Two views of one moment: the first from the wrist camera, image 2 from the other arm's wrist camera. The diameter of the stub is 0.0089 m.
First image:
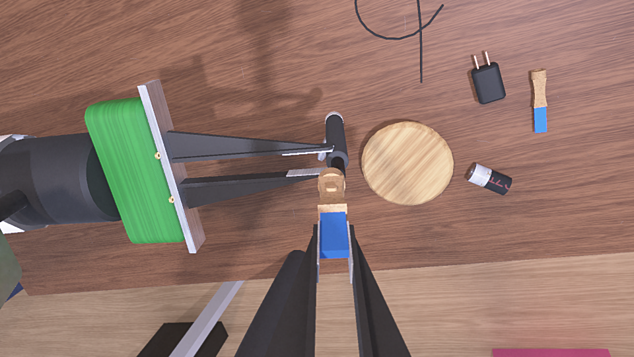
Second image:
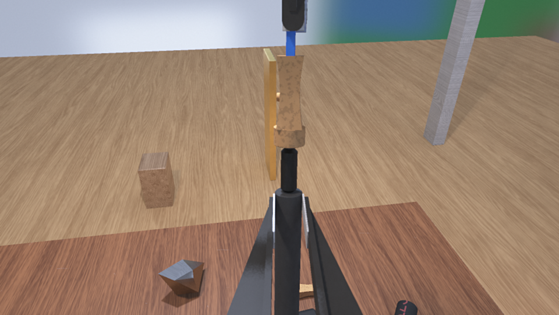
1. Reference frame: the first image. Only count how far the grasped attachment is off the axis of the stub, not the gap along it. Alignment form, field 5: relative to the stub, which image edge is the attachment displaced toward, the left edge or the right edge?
Left edge
